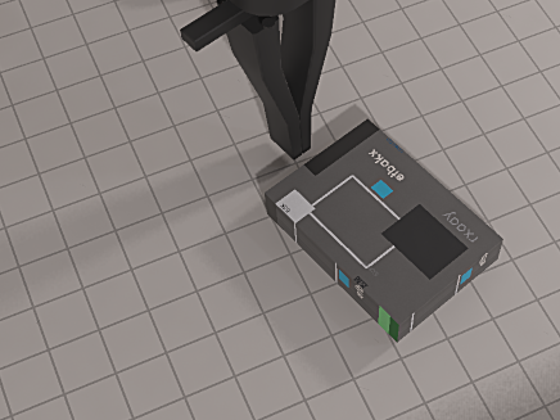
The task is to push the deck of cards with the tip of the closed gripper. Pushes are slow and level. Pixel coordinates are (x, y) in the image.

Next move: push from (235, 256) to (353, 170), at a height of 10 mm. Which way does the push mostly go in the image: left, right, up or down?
right

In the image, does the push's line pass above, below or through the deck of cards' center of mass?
Above it

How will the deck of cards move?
It slides, and turns clockwise by about 40° (seen from above).
